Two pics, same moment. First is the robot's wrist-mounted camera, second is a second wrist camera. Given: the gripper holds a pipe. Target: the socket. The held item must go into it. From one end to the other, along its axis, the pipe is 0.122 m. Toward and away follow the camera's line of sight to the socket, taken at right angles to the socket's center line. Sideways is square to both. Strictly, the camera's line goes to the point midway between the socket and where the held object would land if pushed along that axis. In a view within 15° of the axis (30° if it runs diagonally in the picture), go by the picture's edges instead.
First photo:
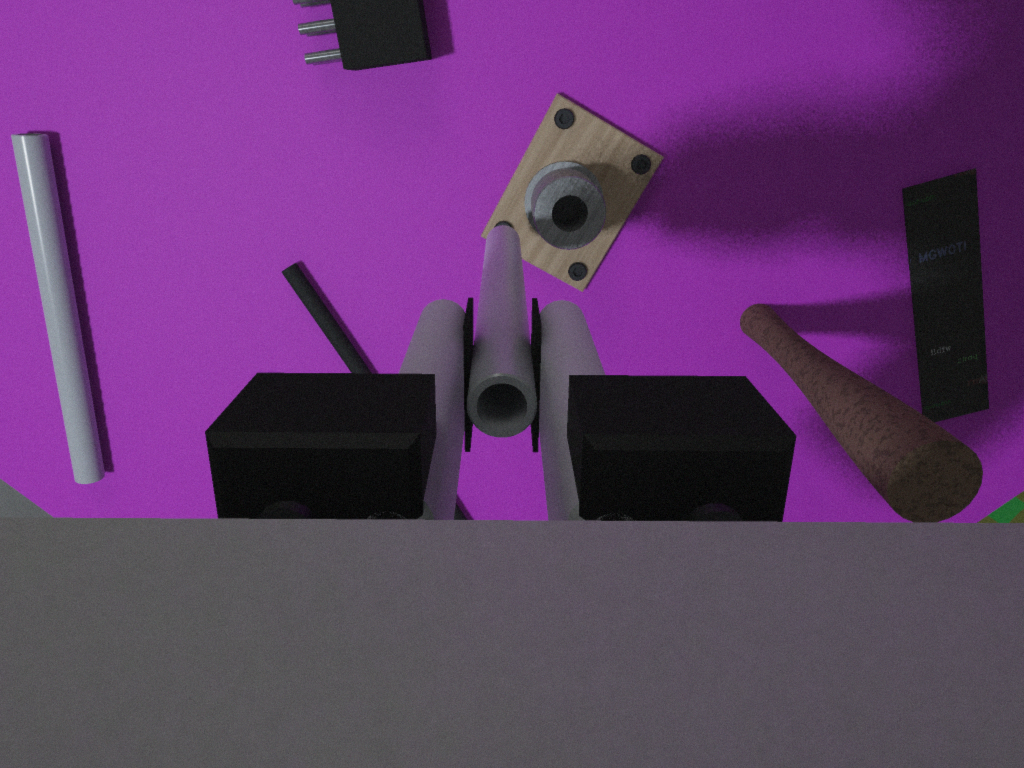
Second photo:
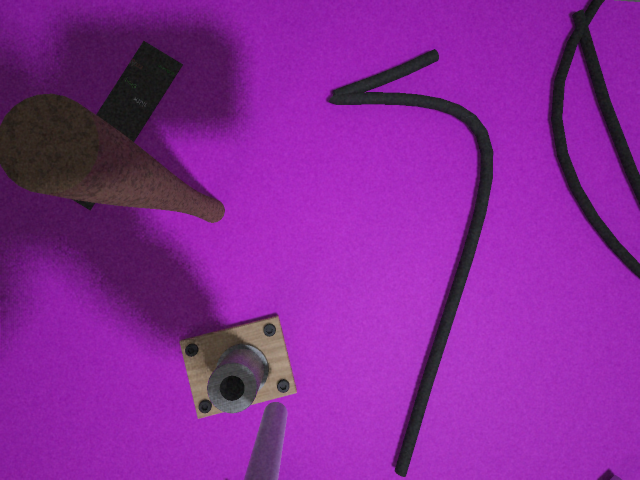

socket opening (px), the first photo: (569, 213)
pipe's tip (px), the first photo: (503, 242)
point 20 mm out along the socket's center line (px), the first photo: (575, 225)
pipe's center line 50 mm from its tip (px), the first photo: (502, 283)
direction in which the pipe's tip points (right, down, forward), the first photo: [0.00, -0.37, 0.93]
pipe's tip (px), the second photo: (275, 413)
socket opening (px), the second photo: (232, 388)
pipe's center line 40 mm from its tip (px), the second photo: (262, 472)
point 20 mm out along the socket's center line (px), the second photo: (220, 408)
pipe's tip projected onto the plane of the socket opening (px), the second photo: (276, 409)
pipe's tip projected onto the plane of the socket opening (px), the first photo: (503, 239)

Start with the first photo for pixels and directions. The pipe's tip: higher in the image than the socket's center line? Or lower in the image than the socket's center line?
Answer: lower

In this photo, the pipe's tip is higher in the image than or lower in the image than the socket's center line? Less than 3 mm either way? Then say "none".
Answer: lower

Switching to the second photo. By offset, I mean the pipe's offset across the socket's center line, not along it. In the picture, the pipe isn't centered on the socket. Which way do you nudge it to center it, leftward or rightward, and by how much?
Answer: Leftward, 21.1 mm

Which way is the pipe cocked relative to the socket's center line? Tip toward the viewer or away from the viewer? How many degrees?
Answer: 0°
